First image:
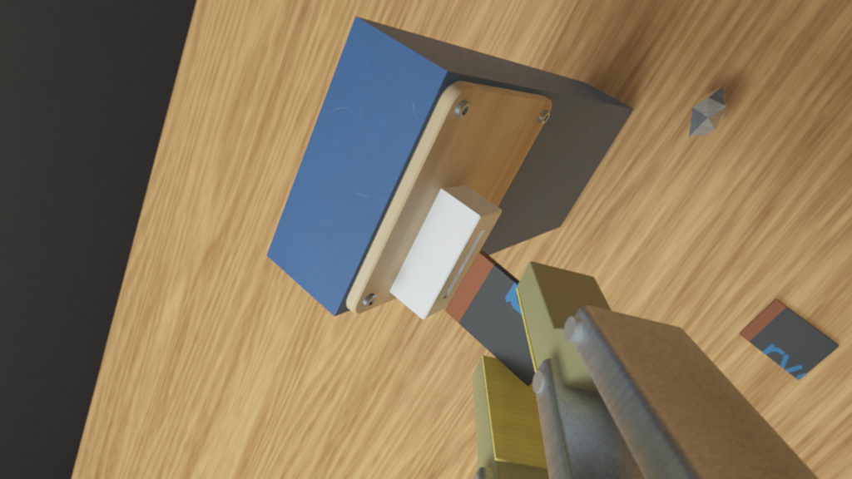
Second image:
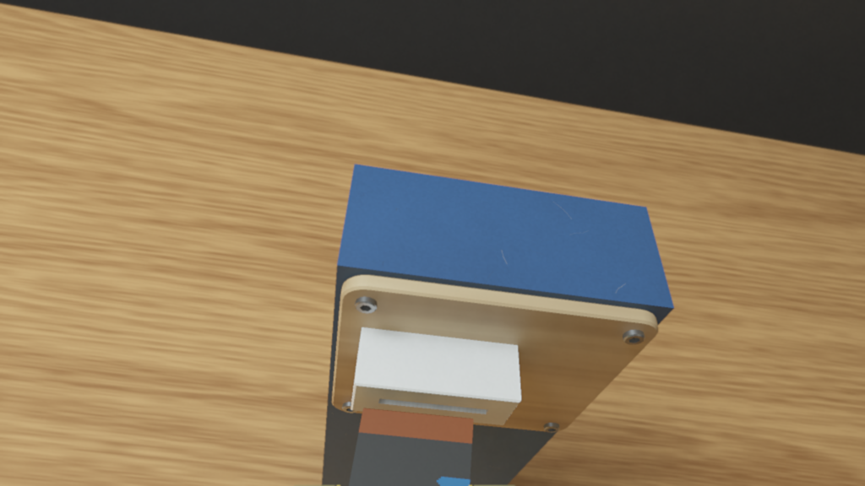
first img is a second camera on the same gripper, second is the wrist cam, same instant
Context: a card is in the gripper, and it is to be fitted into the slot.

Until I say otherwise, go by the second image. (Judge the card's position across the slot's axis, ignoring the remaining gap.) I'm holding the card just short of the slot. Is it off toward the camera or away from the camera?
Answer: It's off toward the camera.

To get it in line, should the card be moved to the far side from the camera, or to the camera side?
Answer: To the far side from the camera, 1.5 mm.

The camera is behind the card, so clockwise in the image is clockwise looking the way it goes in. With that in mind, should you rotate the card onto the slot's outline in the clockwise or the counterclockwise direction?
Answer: Rotate it in the clockwise direction.

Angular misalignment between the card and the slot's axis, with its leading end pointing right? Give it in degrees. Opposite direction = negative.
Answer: 4

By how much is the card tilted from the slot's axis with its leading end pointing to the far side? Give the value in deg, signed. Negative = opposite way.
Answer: 1

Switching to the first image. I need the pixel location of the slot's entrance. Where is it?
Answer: [463, 265]

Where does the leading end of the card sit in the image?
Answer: [463, 281]

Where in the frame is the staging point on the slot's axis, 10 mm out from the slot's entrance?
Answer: [490, 286]

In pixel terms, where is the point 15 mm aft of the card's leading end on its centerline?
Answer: [502, 316]

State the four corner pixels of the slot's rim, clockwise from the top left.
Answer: [480, 231], [484, 230], [446, 297], [442, 299]

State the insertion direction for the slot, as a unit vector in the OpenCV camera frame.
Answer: [-0.74, -0.56, 0.37]

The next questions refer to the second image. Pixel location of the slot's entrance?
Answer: [433, 406]

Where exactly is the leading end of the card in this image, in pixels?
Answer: [418, 414]

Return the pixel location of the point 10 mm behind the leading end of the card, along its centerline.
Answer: [412, 461]

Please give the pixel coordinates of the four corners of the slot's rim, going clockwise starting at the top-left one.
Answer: [379, 398], [488, 409], [485, 414], [378, 403]

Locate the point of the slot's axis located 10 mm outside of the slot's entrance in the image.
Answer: [432, 451]

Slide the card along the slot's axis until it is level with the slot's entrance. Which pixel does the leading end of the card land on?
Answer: [418, 403]

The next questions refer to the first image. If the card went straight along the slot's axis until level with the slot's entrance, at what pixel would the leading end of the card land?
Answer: [456, 276]

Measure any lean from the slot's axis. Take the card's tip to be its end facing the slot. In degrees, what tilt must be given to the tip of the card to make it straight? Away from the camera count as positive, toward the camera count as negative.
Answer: +2°

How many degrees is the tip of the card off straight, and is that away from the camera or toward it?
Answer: 2°, toward the camera
